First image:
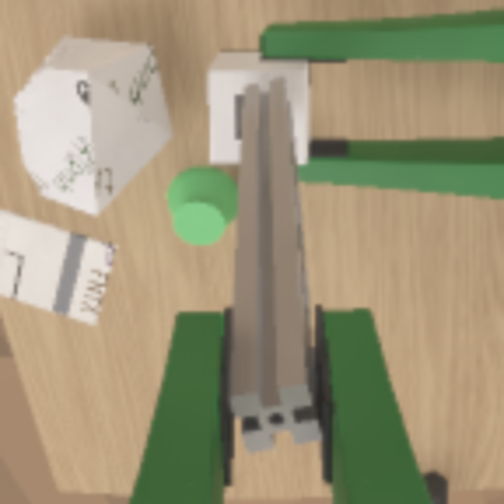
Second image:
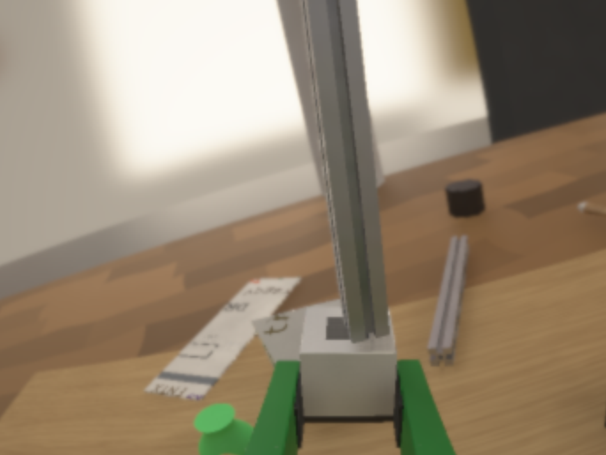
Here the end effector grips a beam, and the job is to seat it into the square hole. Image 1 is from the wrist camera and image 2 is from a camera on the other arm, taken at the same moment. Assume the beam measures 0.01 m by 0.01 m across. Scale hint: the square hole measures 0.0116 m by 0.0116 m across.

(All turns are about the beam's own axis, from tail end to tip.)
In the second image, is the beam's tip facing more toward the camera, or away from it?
away
